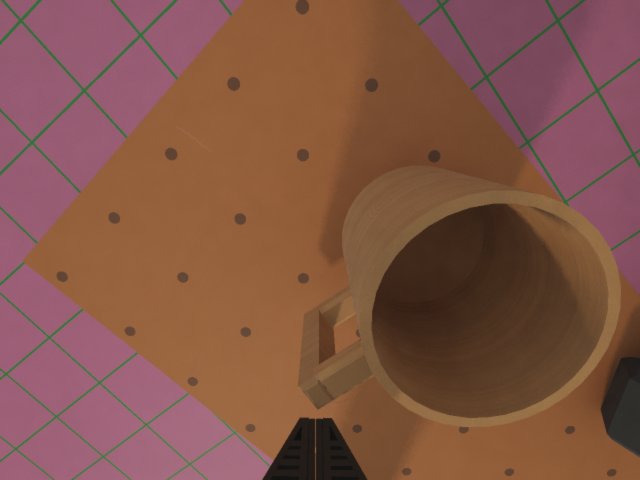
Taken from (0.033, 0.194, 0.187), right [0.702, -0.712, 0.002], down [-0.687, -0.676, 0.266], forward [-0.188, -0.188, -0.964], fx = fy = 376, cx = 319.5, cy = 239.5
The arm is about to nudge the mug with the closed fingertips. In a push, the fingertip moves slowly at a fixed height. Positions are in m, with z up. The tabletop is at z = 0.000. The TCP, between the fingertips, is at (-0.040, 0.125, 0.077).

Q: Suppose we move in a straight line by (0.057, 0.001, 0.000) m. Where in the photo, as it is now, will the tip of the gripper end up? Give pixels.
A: (437, 325)

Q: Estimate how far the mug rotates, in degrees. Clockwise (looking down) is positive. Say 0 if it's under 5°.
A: 0
